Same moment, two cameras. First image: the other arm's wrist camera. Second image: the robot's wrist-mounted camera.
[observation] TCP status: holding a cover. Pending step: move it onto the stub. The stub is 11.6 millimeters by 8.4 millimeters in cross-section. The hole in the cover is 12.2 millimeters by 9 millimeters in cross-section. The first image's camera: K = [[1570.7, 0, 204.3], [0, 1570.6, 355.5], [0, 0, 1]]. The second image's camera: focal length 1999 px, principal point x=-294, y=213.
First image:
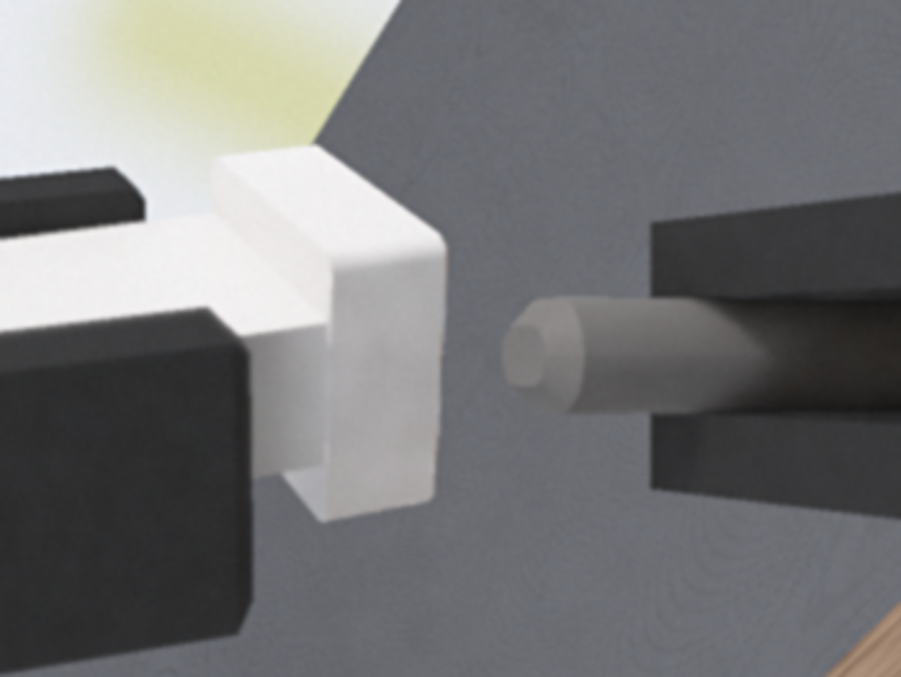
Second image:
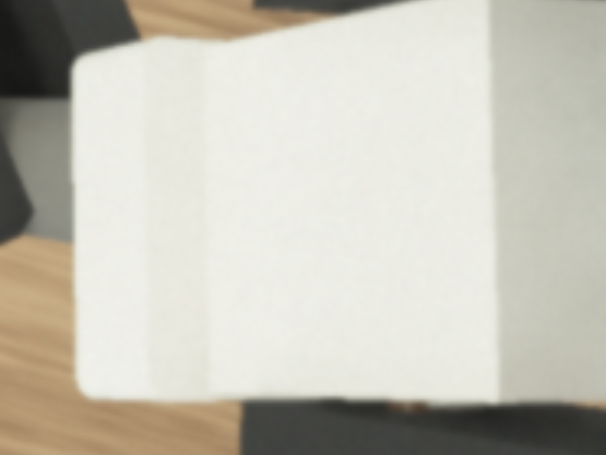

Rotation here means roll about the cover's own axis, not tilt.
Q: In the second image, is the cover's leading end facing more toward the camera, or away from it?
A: away
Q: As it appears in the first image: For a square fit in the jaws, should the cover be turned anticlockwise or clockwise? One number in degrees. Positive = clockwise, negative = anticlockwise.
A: 0
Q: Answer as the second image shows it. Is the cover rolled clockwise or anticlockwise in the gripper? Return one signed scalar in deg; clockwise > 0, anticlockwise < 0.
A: 0
